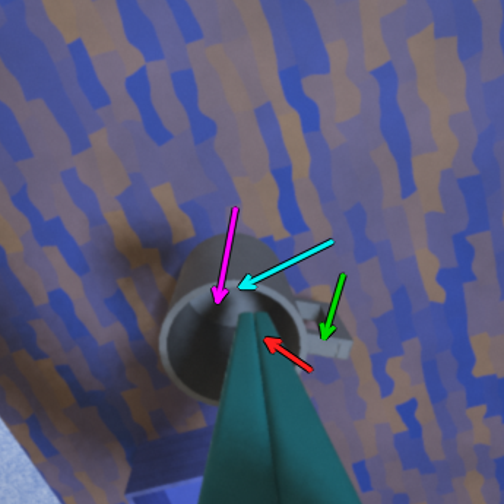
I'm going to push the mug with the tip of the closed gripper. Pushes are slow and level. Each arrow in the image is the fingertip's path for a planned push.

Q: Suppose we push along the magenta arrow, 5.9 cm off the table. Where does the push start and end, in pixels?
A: From [235, 209] to [217, 301]

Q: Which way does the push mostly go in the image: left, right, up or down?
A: down

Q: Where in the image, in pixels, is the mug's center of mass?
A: [242, 306]

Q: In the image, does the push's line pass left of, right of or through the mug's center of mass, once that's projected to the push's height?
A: Left of it

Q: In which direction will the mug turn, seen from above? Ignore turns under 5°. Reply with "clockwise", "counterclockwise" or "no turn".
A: counterclockwise
